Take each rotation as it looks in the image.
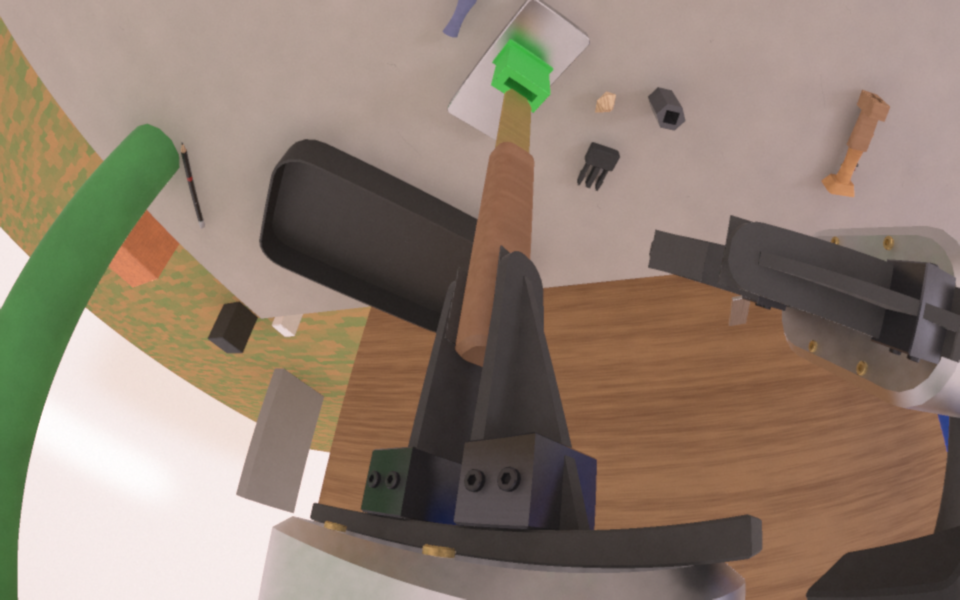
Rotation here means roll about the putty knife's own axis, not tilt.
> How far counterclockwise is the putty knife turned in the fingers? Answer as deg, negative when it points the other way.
14.8
